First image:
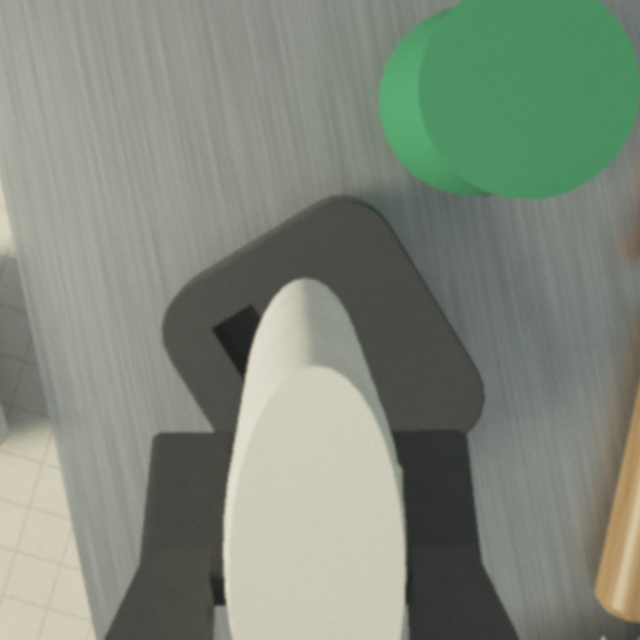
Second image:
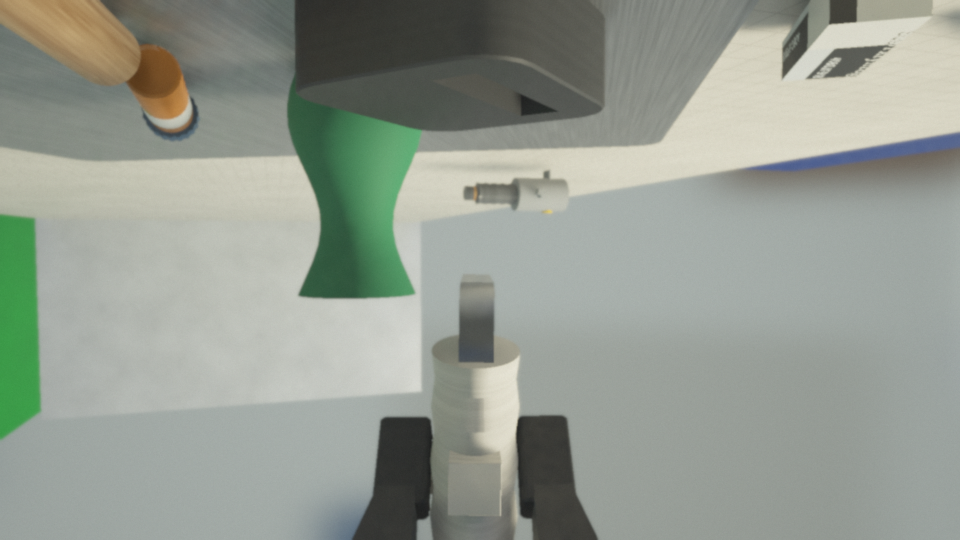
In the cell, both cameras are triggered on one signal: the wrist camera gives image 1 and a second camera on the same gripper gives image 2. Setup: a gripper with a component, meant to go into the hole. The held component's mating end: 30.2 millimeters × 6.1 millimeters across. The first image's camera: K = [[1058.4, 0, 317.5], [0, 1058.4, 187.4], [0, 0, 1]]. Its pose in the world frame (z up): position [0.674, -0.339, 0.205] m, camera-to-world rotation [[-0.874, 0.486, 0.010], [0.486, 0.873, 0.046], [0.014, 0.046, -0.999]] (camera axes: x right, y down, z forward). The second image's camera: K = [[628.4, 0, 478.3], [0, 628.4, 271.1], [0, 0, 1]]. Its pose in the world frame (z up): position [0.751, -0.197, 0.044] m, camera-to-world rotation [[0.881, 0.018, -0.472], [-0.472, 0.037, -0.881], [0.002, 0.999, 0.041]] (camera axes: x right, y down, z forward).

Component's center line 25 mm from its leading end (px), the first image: (308, 453)
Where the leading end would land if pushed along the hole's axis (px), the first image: (304, 357)
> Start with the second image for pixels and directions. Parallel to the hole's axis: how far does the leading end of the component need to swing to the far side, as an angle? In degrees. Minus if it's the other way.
0.1
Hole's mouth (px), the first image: (279, 393)
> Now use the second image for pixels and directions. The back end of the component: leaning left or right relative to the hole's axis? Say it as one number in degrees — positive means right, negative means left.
-0.9
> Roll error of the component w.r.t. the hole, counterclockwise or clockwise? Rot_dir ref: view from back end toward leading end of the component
Clockwise
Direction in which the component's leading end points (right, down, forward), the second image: [0.01, -1.00, -0.04]
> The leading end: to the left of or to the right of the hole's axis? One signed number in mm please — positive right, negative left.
-5
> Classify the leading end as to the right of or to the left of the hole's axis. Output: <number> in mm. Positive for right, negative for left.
-5
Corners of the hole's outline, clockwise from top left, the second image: (431, 80), (476, 73), (558, 111), (521, 116)
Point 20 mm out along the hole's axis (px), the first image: (276, 423)
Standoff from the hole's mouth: 33 mm
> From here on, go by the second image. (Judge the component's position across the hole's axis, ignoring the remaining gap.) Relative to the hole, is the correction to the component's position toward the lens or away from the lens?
Toward the lens
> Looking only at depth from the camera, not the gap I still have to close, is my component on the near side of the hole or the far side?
It's on the far side.
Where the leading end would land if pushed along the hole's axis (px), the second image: (476, 105)
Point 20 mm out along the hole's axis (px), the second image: (501, 207)
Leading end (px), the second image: (476, 277)
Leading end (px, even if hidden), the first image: (304, 403)
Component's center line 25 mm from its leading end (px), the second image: (474, 404)
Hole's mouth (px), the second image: (501, 97)
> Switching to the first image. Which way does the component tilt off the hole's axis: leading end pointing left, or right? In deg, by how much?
0.9° left
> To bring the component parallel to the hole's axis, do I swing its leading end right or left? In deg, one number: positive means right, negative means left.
0.9
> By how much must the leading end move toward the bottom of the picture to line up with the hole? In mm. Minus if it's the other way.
6
